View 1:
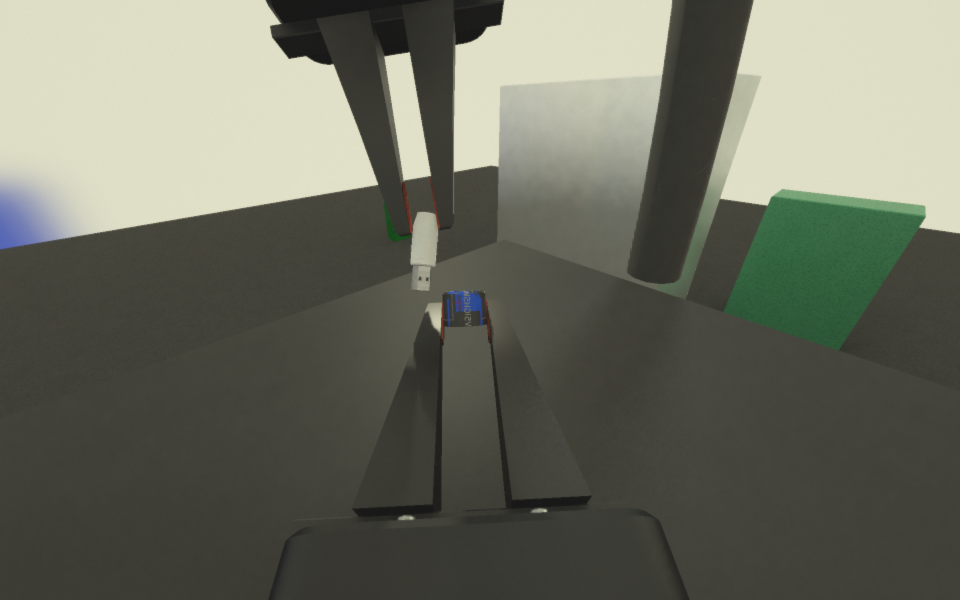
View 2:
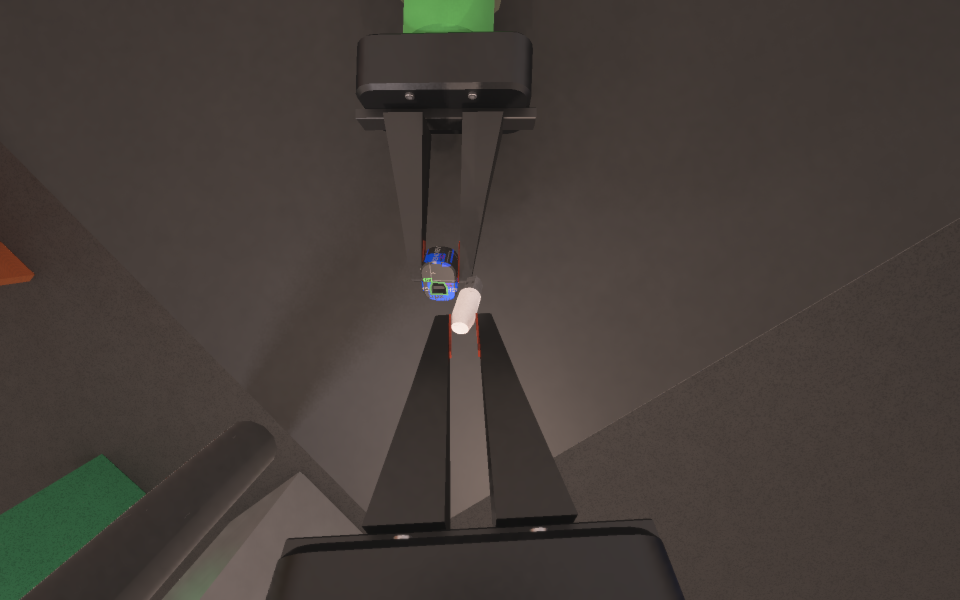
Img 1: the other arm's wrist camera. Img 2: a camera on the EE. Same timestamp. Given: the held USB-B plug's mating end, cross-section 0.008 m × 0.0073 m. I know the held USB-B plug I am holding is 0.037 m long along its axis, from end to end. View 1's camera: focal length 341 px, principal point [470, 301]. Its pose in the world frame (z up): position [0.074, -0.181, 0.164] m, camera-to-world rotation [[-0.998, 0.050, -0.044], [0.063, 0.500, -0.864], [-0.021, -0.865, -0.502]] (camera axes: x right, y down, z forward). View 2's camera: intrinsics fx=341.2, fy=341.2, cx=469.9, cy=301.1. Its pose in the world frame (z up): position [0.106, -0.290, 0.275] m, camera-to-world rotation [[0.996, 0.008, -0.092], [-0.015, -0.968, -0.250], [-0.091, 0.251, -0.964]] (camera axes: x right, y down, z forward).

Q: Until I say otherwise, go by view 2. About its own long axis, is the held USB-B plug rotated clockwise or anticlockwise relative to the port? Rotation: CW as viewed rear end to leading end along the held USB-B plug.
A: Anticlockwise
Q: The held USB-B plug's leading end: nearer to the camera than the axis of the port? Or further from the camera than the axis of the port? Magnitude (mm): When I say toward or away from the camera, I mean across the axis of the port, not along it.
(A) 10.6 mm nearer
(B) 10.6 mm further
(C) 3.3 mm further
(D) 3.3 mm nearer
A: A
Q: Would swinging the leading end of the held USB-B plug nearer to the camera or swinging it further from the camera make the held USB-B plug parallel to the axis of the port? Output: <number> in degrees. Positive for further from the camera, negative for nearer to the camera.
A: 2
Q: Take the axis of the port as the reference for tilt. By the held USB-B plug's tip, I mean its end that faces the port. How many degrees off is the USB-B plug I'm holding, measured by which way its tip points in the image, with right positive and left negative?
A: 7°
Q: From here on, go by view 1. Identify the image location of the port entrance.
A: [464, 290]
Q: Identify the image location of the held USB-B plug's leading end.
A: [420, 290]
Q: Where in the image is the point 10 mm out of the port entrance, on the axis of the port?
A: [463, 270]
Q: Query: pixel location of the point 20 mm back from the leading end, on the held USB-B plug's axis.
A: [424, 249]
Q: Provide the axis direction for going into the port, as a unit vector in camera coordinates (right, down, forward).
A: [0.05, 1.00, 0.05]
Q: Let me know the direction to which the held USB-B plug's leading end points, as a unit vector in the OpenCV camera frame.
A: [-0.08, 1.00, 0.04]
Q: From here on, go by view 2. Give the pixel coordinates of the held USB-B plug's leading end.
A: [474, 281]
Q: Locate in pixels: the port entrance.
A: [438, 288]
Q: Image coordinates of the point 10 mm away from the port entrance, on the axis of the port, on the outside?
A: [436, 299]
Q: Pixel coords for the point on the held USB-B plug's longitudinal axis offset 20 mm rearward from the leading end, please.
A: [467, 305]
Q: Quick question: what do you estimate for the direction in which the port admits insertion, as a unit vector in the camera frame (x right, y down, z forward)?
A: [0.07, -0.67, 0.74]
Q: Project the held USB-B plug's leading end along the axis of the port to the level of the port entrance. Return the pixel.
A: [474, 280]
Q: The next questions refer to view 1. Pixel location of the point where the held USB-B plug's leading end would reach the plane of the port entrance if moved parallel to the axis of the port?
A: [421, 293]
